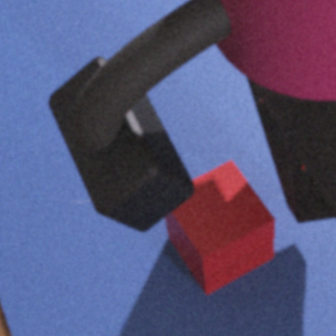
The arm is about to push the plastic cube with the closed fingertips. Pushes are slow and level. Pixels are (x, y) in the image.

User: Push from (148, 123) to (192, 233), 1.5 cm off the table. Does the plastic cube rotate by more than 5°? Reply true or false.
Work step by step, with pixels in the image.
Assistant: In the image, it goes mostly down.
The center of mass is at (219, 228).
The push's line passes left of the center of mass.
Pushing down, left of the center of mass, turns it counterclockwise.
Answer: true
